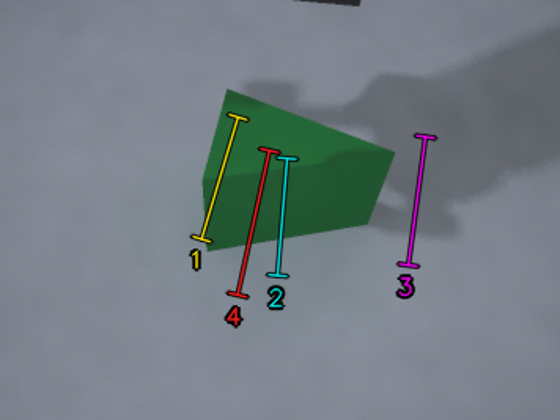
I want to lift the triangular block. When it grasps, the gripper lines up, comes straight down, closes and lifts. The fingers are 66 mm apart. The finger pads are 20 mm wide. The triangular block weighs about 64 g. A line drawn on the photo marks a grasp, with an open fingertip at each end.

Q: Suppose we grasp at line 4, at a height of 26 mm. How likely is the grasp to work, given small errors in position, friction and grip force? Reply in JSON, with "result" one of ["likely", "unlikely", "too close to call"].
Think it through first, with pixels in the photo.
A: Open fingertips: (237, 294) and (269, 150)
Way in: a finger hits the triangular block at (299, 119).
Answer: {"result": "unlikely"}
